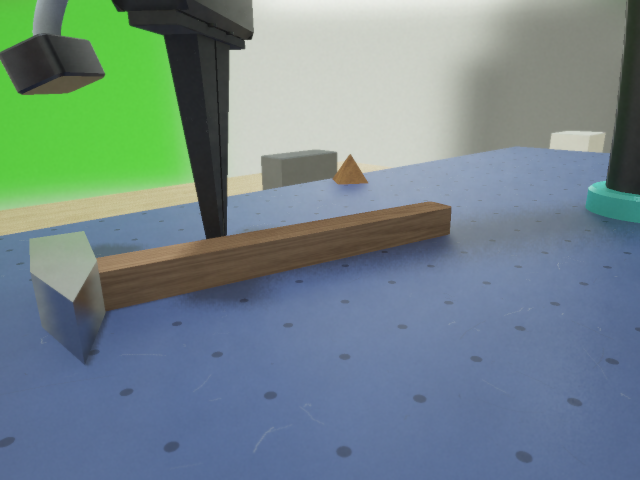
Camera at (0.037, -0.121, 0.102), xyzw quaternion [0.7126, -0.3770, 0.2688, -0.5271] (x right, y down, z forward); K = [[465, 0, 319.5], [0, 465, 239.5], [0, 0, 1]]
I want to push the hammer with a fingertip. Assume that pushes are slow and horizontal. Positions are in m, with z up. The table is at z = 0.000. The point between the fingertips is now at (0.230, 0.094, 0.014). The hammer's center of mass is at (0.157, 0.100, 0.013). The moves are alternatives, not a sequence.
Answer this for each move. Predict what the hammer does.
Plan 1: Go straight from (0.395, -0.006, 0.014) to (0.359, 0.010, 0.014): It slides along with almost no turn.
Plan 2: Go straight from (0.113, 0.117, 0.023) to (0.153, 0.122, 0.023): It slides, and turns clockwise by about 15° (seen from above).
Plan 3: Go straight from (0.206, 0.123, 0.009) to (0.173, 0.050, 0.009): It slides, and turns clockwise by about 45° (seen from above).
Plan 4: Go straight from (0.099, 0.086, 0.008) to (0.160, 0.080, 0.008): It slides, and turns counterclockwise by about 35° (seen from above).
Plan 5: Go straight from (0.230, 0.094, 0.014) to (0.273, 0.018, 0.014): It slides, and turns clockwise by about 15° (seen from above).
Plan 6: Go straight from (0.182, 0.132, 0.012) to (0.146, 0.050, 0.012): It slides, and turns clockwise by about 45° (seen from above).
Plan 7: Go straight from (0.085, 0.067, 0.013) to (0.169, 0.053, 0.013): It slides, and turns counterclockwise by about 45° (seen from above).
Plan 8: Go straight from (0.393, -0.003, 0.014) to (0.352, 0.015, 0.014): It slides along with almost no turn.
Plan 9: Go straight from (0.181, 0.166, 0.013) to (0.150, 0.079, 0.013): It slides along with almost no turn.
